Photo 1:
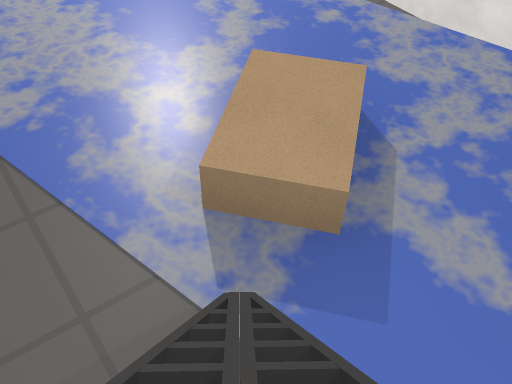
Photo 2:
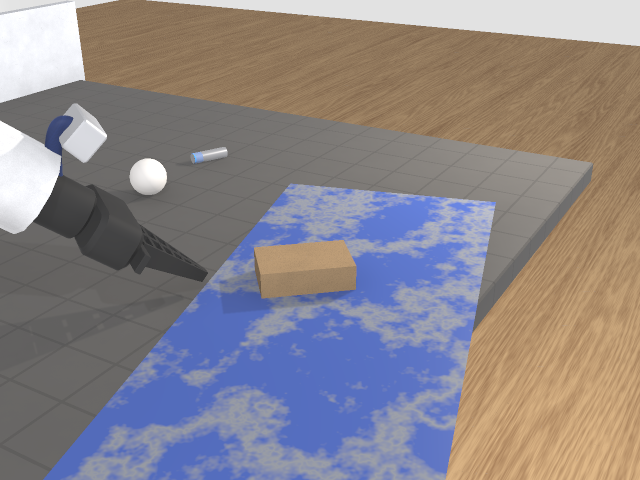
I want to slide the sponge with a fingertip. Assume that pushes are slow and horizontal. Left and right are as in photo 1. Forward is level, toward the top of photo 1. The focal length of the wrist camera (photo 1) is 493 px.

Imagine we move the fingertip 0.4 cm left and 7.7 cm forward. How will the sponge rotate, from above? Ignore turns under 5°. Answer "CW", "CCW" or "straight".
CW

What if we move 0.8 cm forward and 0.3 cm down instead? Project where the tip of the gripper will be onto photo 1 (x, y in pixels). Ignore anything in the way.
[239, 291]
